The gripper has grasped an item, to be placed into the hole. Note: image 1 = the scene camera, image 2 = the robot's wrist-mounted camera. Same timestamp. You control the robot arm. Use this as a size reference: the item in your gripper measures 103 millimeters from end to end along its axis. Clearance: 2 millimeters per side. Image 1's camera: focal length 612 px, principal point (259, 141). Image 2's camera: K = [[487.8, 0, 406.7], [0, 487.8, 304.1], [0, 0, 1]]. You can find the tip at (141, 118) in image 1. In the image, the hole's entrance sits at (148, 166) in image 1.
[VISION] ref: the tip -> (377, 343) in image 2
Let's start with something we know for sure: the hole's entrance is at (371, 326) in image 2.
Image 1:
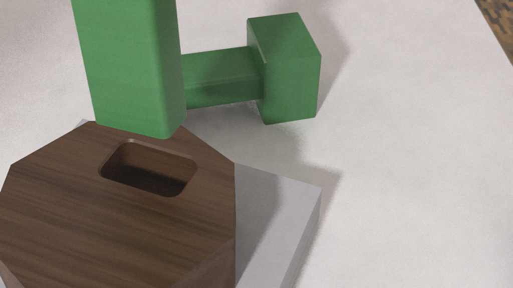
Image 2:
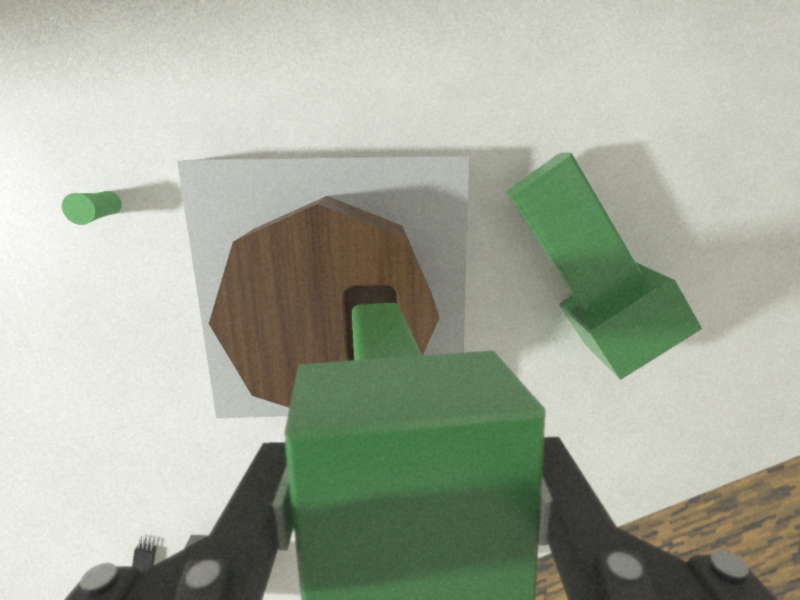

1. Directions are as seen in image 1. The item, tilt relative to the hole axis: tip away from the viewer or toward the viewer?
Toward
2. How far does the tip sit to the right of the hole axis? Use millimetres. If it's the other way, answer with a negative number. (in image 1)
0.4
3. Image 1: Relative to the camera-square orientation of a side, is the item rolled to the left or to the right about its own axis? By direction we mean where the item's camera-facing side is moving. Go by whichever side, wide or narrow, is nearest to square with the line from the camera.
Left
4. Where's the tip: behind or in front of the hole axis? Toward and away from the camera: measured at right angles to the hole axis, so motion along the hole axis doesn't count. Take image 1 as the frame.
Behind
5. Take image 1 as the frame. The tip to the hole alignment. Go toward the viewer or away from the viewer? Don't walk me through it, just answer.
Toward
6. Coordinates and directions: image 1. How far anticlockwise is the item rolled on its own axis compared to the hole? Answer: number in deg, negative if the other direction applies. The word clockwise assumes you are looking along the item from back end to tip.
0.5
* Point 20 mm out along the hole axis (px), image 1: (142, 130)
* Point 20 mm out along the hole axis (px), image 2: (370, 344)
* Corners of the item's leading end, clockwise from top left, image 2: (351, 305), (399, 302), (402, 380), (355, 384)
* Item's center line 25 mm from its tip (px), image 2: (383, 368)
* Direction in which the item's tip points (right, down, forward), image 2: [-0.14, -0.25, 0.96]
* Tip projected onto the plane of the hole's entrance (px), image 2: (378, 323)
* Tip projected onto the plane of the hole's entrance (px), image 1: (148, 161)
